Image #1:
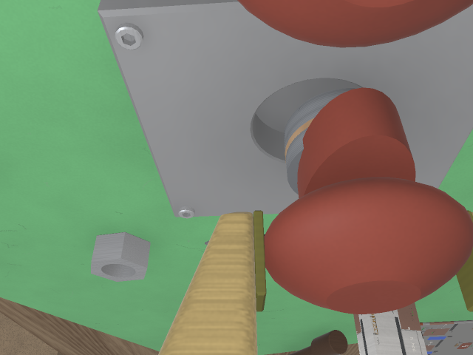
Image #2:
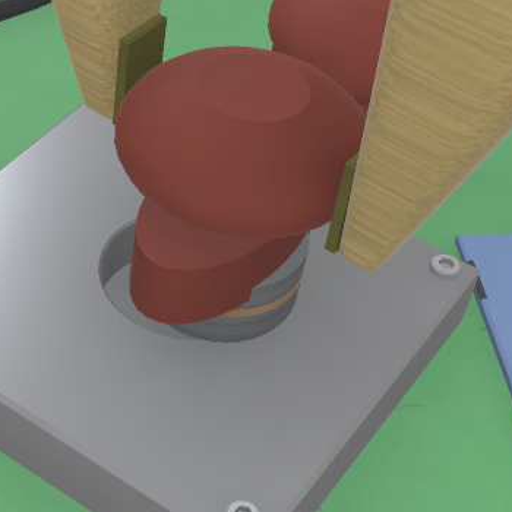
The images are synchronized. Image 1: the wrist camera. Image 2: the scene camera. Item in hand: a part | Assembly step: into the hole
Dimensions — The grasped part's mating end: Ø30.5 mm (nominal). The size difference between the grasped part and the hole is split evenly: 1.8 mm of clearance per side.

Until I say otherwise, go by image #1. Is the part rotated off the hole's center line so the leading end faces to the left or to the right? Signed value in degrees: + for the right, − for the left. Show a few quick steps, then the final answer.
Leading end at (339, 128)
30 mm back along its center line: (357, 223)
If it were straight, that would be at (357, 225)
The difference has a component of 0.8 px to the right
At about 4.46 px/mm, that's 0.8 / 4.46 = 0.2 mm
Its tail end leans asin(0.2 / 30) = 0° that way
Final answer: 0
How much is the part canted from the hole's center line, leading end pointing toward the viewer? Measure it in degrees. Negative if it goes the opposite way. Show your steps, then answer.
Leading end at (339, 128)
30 mm back along its center line: (357, 223)
If it were straight, that would be at (357, 225)
The difference has a component of 1.4 px toward the viewer
At about 2.02 px/mm, that's 1.4 / 2.02 = 0.7 mm
Its tail end leans asin(0.7 / 30) = 1° that way, so its leading end points away from the viewer
Final answer: -1
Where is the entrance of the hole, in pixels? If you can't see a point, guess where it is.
(314, 127)
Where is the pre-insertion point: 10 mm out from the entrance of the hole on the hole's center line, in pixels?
(318, 156)
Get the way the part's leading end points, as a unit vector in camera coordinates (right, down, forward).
[0.00, -0.80, 0.60]
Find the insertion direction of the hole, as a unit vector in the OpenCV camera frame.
[0.00, -0.82, 0.58]
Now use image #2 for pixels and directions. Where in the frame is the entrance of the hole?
(188, 271)
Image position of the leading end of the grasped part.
(216, 286)
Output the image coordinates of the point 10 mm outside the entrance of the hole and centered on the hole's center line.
(194, 235)
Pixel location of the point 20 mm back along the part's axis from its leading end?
(230, 209)
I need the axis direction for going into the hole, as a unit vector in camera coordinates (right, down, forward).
[-0.05, 0.69, 0.72]
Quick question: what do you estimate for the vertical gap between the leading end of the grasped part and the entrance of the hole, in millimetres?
0.5 mm
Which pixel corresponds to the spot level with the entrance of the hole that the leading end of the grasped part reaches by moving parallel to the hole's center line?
(216, 288)
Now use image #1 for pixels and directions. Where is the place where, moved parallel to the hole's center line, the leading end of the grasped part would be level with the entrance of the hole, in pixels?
(338, 127)
